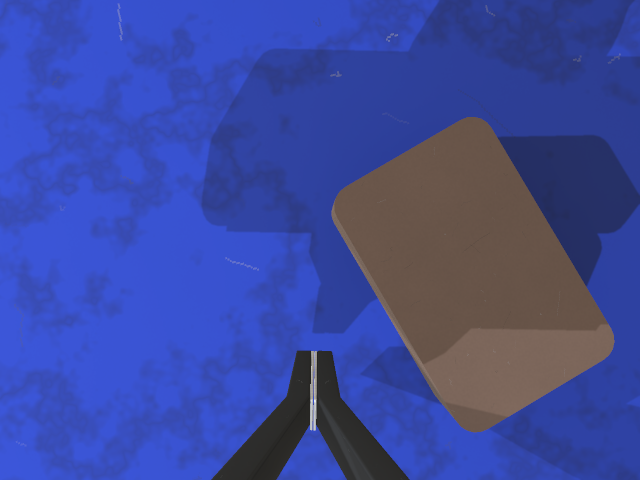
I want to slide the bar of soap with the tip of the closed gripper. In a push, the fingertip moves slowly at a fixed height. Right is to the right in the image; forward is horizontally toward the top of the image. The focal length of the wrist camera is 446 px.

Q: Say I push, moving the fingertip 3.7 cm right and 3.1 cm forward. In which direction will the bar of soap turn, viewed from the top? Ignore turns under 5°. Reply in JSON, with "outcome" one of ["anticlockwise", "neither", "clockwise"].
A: {"outcome": "clockwise"}

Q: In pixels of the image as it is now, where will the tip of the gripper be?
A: (423, 271)

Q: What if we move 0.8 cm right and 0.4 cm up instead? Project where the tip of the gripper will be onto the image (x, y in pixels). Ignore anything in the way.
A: (340, 367)

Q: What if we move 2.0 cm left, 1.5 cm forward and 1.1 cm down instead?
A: (258, 316)

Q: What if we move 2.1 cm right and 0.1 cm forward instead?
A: (376, 360)

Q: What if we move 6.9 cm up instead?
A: (312, 463)

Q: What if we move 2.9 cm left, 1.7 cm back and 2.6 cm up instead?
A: (207, 453)
